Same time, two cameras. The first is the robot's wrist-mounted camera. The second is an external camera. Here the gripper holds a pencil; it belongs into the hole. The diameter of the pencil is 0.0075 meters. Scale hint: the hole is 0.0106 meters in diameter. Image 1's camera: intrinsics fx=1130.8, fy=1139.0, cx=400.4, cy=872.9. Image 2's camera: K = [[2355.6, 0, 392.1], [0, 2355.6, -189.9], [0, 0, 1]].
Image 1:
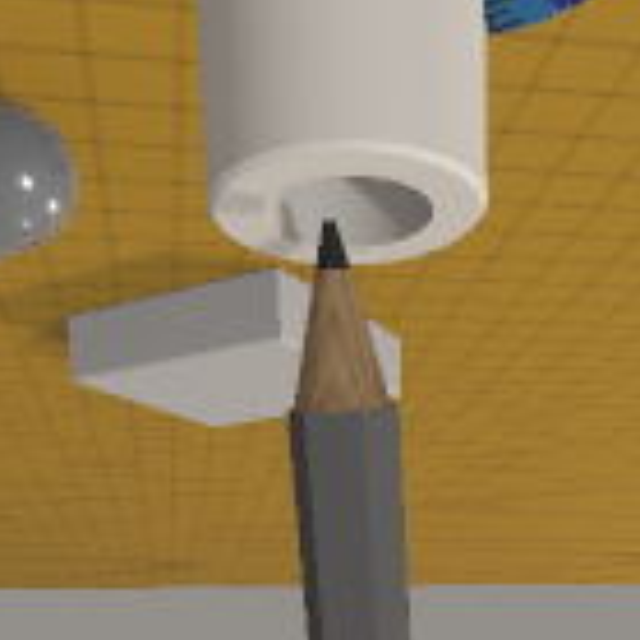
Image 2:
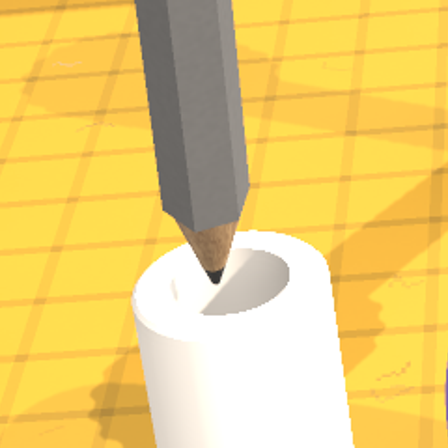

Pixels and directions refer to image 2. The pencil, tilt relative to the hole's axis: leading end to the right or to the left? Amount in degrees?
Left, 2°
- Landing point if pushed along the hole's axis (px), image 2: (216, 283)
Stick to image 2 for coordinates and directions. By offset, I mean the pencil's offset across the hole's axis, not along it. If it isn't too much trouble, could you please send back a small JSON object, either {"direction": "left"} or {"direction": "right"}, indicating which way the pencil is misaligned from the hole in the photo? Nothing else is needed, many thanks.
{"direction": "left"}
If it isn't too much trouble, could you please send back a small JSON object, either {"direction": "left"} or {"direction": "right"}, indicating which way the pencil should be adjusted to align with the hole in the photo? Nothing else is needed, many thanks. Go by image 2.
{"direction": "right"}
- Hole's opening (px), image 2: (229, 281)
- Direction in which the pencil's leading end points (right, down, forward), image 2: [0.03, 0.78, 0.63]
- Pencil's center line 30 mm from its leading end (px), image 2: (187, 30)
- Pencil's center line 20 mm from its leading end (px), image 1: (352, 552)
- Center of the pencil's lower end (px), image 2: (215, 281)
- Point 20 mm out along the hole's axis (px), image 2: (197, 74)
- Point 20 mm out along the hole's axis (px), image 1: (358, 552)
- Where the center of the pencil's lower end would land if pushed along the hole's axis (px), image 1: (329, 215)
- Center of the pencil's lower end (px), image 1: (329, 220)
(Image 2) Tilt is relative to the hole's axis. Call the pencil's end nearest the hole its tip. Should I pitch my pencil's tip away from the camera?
No.
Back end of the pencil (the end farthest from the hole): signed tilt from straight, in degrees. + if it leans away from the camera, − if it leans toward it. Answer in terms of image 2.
-19°
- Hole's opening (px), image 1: (348, 214)
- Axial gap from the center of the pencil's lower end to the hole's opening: 0.3 mm
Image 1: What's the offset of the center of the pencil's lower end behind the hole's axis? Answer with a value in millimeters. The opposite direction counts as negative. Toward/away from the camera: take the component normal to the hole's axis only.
0.1
